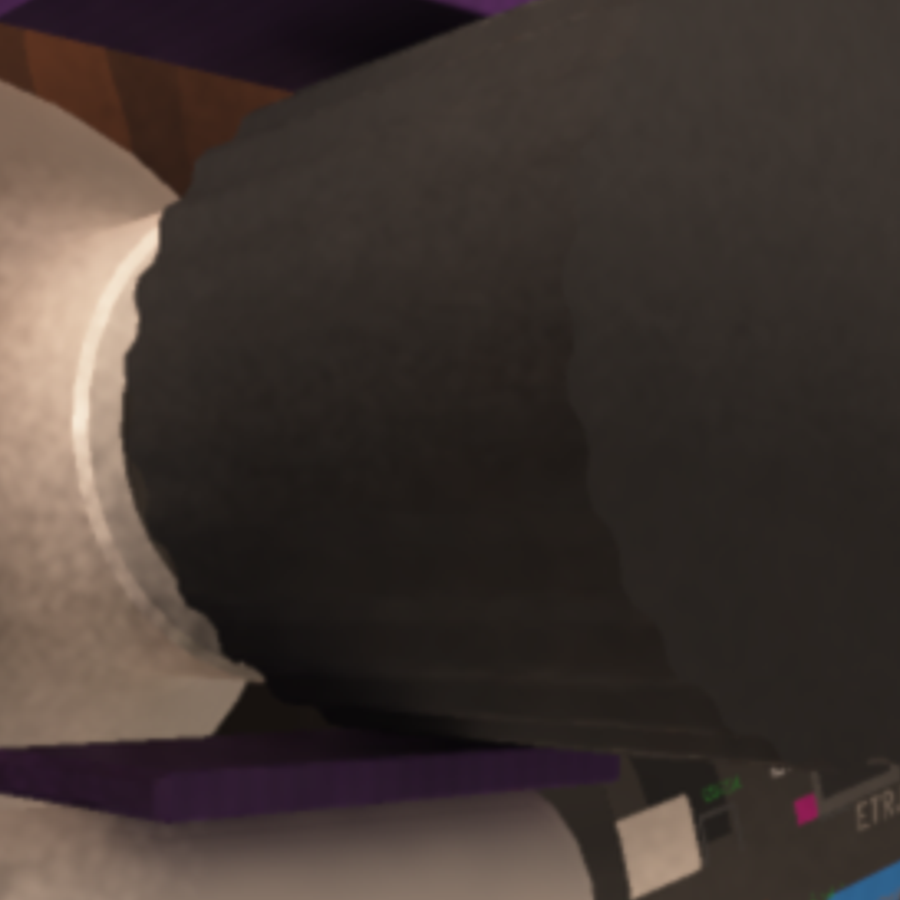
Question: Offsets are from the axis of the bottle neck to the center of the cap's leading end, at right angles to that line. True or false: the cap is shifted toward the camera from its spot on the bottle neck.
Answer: False
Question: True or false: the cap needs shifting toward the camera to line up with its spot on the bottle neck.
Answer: True
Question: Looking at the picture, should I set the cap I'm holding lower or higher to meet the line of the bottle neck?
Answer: lower
